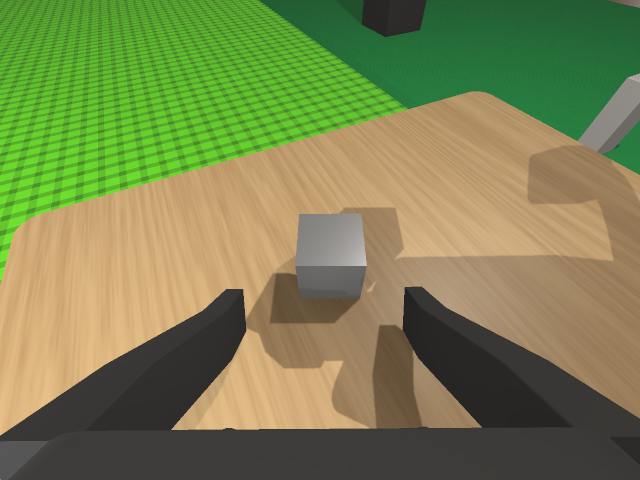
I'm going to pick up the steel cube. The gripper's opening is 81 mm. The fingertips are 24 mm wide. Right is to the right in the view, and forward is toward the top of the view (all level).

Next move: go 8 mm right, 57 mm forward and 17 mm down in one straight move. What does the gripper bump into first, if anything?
The table
